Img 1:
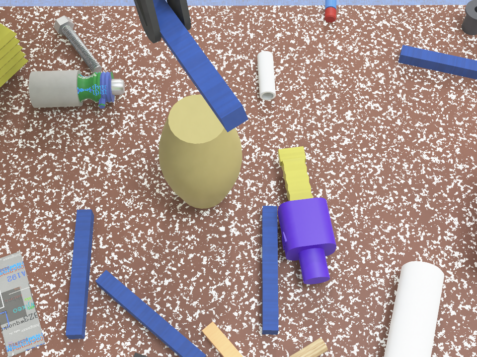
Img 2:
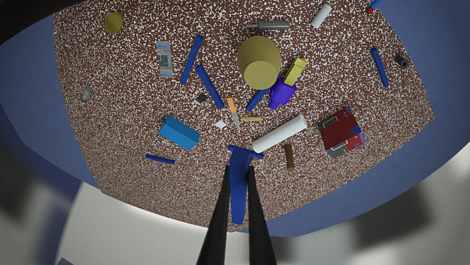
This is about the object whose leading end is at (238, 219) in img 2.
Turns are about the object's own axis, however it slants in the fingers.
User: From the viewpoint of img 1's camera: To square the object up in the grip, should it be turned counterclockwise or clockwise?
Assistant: clockwise
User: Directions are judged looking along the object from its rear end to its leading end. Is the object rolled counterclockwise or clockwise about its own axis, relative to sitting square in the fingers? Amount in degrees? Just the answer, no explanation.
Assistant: clockwise, 14°
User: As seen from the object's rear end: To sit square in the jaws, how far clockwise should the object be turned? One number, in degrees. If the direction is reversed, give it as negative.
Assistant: -14
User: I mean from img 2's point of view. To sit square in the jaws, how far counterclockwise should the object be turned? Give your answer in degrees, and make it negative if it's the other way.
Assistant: 14
